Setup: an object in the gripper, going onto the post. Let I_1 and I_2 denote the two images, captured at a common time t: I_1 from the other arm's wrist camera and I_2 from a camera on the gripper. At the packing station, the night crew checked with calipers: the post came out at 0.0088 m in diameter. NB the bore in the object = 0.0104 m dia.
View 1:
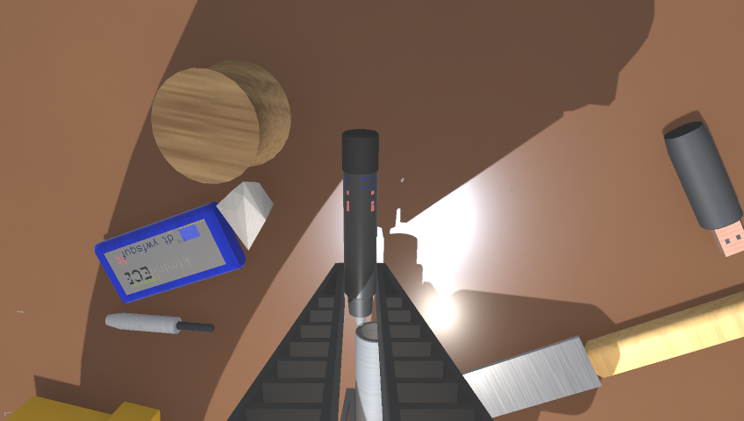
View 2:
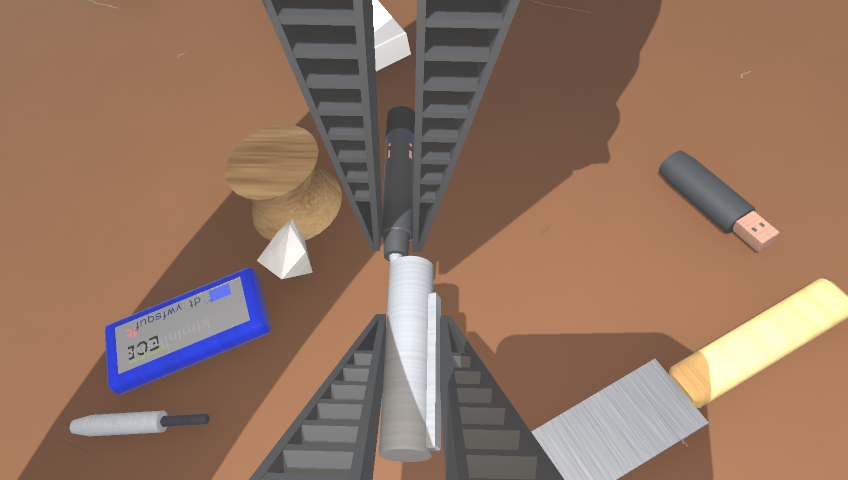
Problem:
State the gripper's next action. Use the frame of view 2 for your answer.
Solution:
Swing the object's tail end 2° away from the camera, pivoting on its leading end. Move the object 5 mm left and 4 mm away from the camera. Then guide it straight on.
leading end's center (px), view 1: (375, 331)
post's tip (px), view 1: (360, 324)
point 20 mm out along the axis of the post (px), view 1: (360, 371)
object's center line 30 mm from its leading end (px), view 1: (374, 404)
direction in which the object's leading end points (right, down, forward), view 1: [0.01, -0.95, -0.32]
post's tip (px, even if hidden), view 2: (395, 270)
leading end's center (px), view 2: (411, 266)
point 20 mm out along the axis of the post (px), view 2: (392, 328)
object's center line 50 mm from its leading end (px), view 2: (406, 426)
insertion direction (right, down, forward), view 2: [0.02, -0.86, 0.51]
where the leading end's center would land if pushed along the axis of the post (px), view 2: (411, 265)
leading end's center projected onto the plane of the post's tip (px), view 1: (375, 329)
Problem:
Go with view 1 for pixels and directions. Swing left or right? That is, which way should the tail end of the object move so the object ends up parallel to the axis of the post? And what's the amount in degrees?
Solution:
0°
